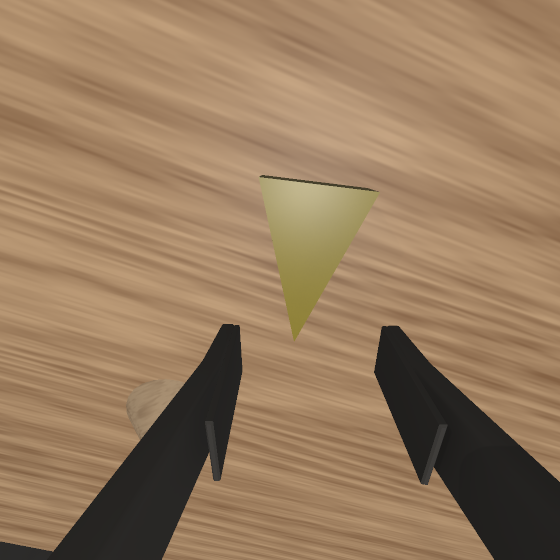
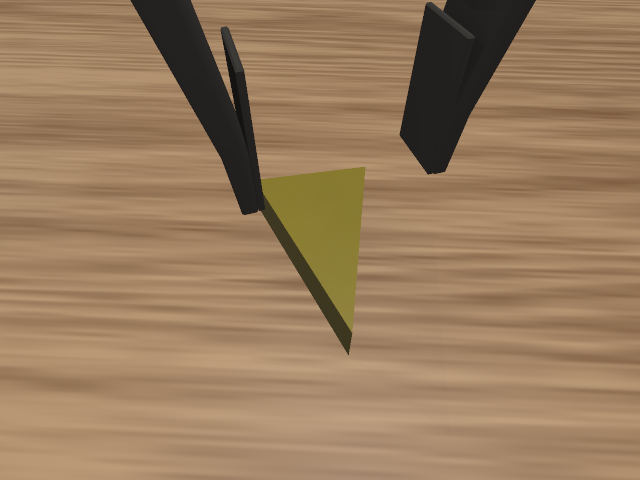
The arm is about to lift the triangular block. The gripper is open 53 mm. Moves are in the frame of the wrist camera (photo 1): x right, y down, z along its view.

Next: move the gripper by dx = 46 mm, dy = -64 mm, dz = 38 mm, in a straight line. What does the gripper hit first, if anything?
The triangular block

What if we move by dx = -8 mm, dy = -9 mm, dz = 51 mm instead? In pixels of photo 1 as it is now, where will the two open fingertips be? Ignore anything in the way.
[239, 311] and [331, 312]

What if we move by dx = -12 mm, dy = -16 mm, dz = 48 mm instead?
[231, 299] and [325, 300]

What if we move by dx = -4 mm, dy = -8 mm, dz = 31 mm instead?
[242, 317] and [348, 318]

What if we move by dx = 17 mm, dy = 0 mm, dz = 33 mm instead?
[283, 332] and [387, 333]
